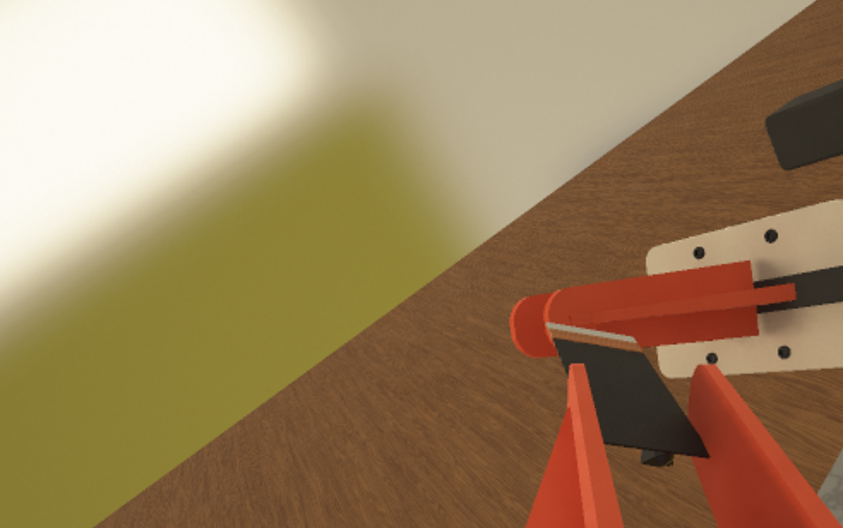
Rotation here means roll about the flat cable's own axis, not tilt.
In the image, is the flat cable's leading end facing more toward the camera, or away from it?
away
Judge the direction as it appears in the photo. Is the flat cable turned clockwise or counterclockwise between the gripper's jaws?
clockwise
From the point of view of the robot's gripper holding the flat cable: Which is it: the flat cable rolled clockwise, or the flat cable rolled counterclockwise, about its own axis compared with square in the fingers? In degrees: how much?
clockwise, 12°
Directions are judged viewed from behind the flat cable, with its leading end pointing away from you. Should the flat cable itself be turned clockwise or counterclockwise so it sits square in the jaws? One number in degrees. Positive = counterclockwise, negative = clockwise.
12
